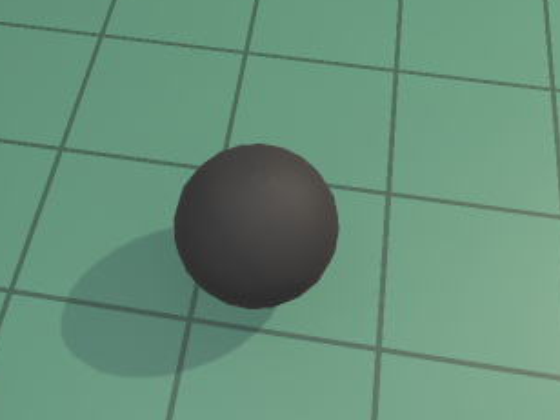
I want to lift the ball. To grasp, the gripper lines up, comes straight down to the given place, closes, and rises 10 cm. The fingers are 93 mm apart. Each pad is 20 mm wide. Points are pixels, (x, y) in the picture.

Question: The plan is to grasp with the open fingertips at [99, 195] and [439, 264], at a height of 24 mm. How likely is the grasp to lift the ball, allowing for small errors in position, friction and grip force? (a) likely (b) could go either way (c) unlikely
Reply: a
